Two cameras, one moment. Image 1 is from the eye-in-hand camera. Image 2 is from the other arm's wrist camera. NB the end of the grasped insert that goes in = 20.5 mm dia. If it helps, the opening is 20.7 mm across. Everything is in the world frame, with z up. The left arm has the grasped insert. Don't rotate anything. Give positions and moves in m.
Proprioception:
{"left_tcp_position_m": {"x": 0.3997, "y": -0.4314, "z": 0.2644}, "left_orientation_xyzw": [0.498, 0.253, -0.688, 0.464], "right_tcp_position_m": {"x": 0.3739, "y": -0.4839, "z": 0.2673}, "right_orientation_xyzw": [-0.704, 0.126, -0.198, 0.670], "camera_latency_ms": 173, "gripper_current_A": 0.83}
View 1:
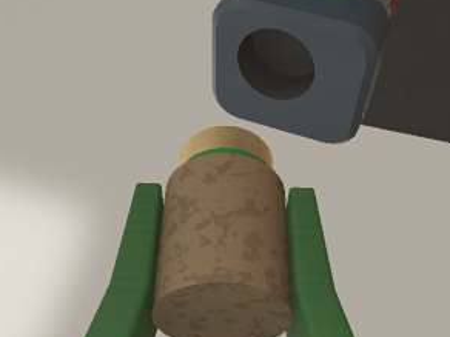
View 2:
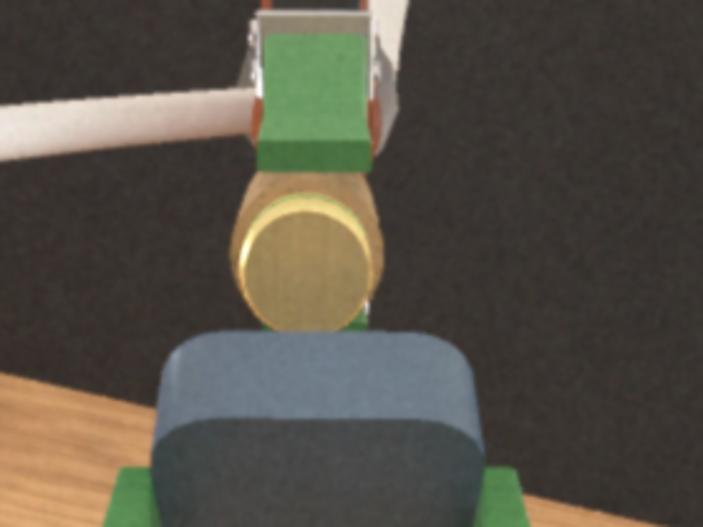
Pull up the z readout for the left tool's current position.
0.2644 m
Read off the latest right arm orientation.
[-0.704, 0.126, -0.198, 0.670]
